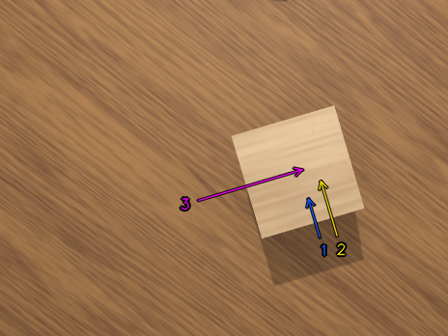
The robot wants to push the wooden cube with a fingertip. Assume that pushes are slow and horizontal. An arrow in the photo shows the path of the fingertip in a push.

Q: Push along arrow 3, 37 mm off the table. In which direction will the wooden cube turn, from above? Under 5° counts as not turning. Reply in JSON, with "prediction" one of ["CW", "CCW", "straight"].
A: {"prediction": "straight"}
